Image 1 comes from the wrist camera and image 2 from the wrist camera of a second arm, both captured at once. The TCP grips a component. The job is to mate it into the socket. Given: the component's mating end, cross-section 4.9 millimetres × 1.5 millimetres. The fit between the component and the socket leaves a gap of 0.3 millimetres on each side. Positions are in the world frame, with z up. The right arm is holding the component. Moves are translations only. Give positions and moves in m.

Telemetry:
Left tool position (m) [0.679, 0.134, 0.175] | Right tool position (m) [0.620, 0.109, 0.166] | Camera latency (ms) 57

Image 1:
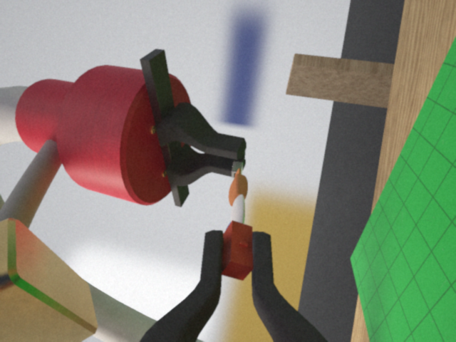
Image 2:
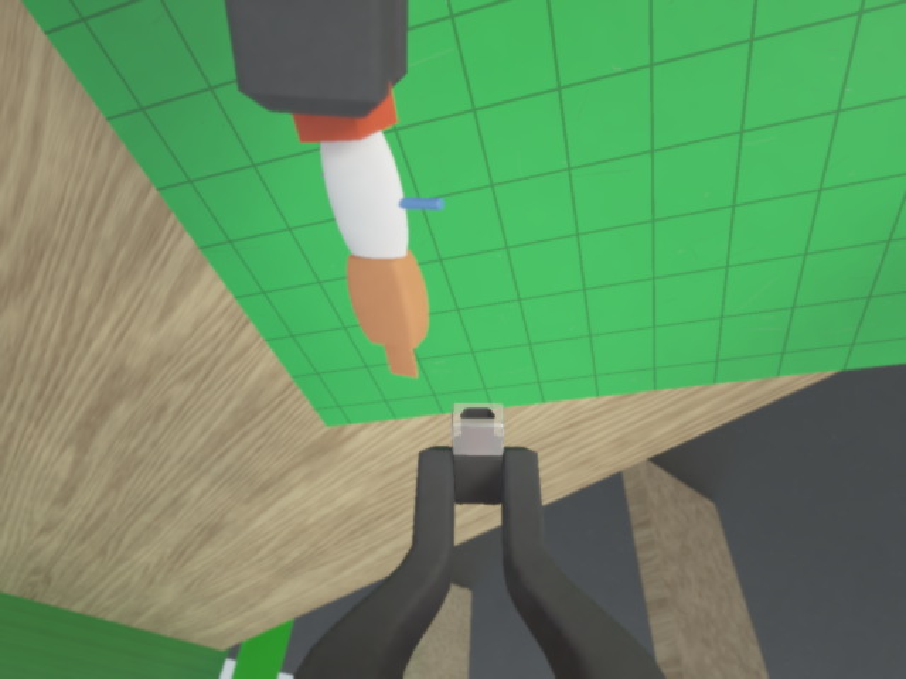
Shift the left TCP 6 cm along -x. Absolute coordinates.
[0.619, 0.134, 0.175]
